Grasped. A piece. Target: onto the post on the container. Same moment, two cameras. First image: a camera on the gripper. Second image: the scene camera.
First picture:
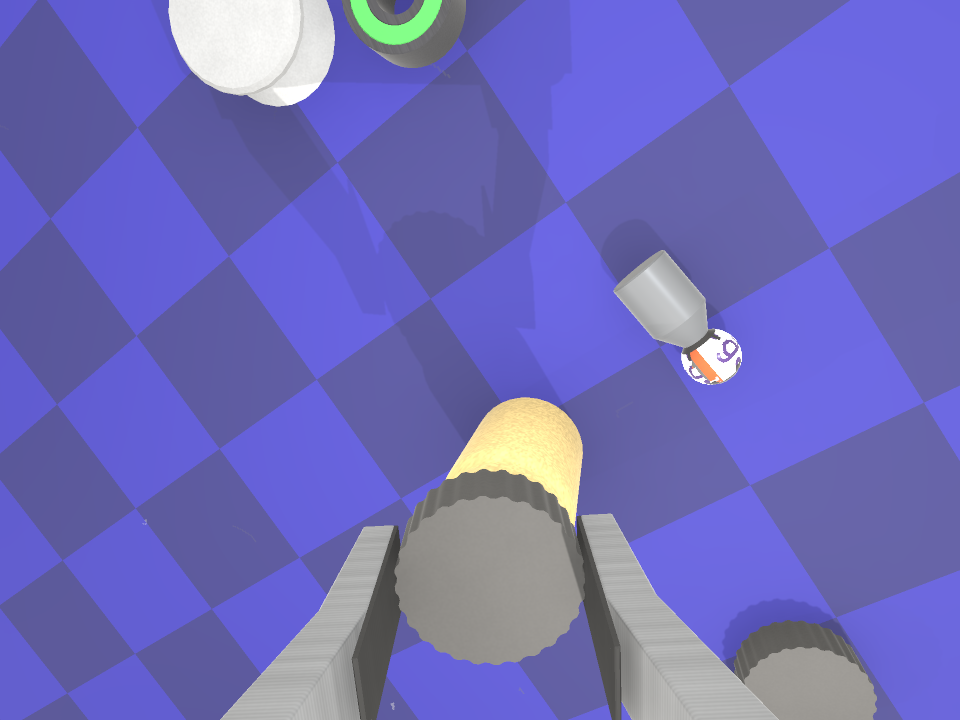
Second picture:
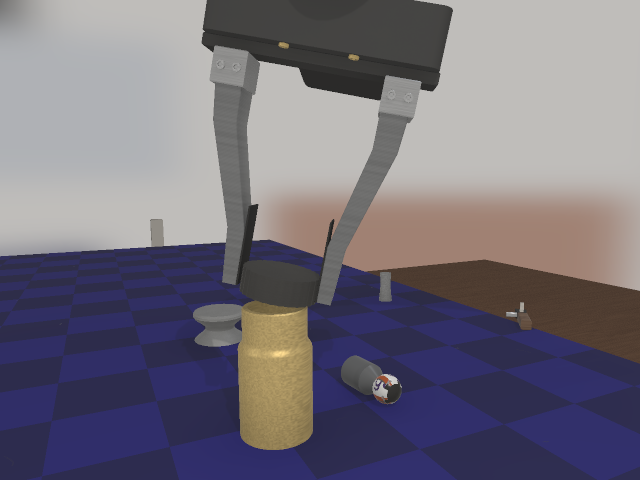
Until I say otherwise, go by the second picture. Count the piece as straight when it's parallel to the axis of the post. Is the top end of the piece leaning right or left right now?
Right

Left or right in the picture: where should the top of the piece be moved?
Left

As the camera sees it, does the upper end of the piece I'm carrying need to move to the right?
No

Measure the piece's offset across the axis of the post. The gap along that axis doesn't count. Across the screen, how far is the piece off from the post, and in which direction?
2.1 mm to the right

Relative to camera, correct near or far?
Near

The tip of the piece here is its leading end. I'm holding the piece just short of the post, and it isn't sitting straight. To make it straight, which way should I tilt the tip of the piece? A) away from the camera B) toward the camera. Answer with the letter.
B

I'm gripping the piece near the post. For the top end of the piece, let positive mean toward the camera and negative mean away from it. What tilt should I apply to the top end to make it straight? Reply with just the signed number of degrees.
-3

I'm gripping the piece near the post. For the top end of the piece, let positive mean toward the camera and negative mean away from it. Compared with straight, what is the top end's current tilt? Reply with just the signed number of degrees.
3
